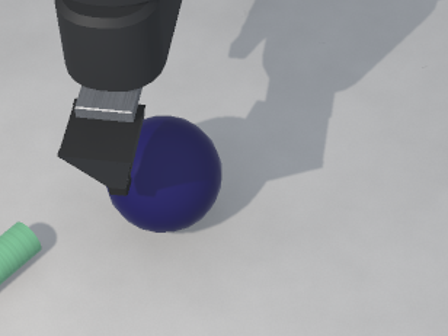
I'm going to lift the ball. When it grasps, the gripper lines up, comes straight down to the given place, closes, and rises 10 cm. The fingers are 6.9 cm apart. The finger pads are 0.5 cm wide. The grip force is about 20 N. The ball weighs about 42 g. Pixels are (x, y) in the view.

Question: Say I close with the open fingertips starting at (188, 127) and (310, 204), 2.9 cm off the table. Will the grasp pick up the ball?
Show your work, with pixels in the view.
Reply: Way in: a finger hits the ball at (180, 119).
Answer: No
